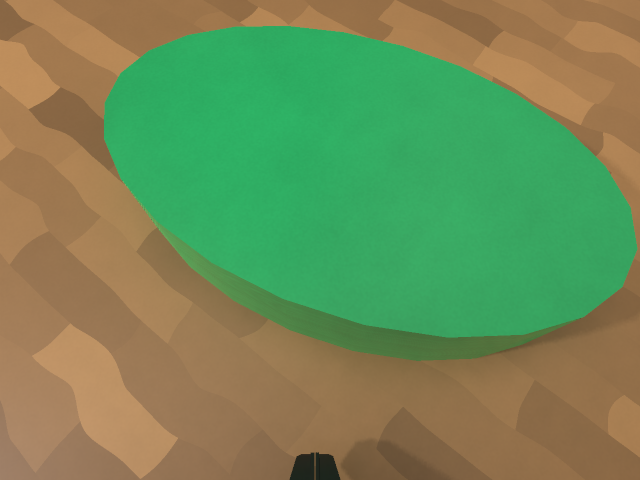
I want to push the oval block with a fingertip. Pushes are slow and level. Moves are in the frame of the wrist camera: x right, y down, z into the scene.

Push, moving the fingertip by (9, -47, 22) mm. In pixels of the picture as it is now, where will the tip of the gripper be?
(346, 257)

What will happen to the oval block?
It slides along with almost no turn.
